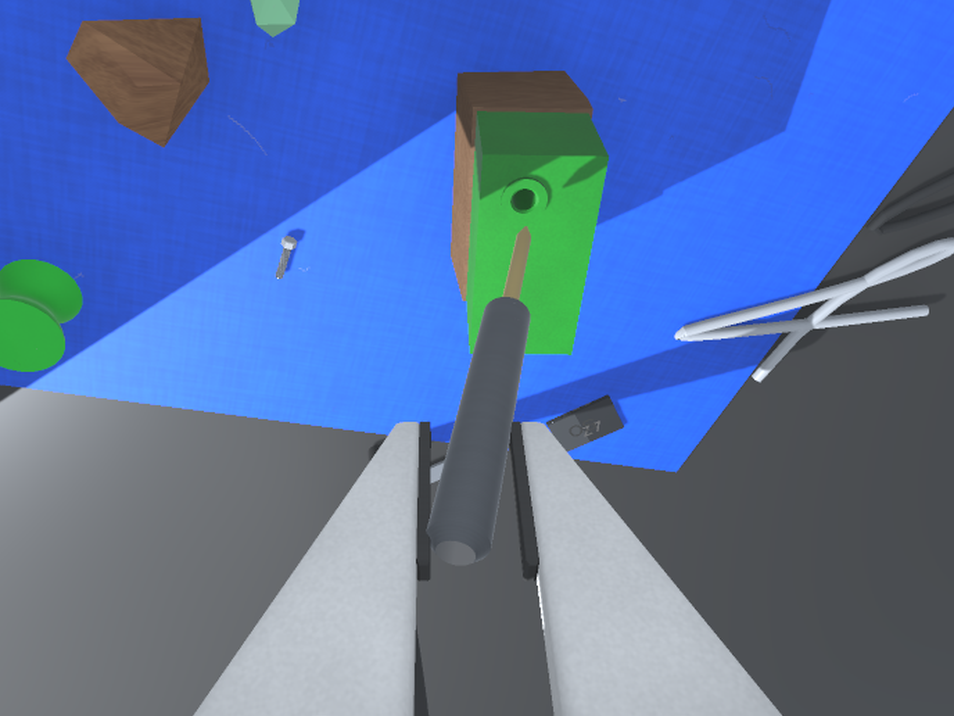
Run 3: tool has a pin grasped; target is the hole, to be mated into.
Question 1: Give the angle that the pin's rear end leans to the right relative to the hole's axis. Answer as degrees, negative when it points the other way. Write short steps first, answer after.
Leading end at x=526, y=226
50 mm back along its center line: x=500, y=347
If it were straight, that would be at x=551, y=348
The difference has a component of 50.1 px to the left
At about 5.01 px/mm, that's 50.1 / 5.01 = 10.0 mm
Its rear end leans asin(10.0 / 50) = 12° that way, so its leading end points to the right
Final answer: -12
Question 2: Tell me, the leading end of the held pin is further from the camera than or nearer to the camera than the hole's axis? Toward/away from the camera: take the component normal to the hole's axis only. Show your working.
Leading end at x=526, y=226, hole at x=524, y=200
Gap along the axis ≈ 8.2 mm
Pushed straight in, it lands at x=523, y=211
Its miss has a component of 10.3 px further from the camera
Scale that way ≈ 3.42 px/mm
Offset = 10.3 / 3.42 = 3.0 mm
Final answer: Further
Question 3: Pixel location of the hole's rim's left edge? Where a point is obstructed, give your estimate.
x=513, y=203
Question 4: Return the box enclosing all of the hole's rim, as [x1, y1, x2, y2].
[512, 189, 536, 211]
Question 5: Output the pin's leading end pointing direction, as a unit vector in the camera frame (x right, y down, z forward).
[0.21, -0.64, 0.74]
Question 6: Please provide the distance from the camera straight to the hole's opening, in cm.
18.7 cm
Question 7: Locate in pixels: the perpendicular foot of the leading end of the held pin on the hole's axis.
x=527, y=215
